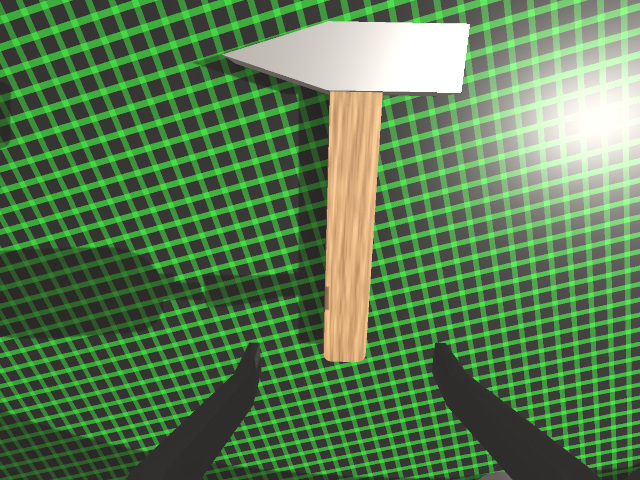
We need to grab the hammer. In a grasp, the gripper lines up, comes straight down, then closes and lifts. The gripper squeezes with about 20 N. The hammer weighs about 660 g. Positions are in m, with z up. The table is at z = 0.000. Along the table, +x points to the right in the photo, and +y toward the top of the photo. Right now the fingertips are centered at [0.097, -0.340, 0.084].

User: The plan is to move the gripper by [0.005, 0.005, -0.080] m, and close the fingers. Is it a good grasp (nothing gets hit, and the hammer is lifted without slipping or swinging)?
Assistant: No
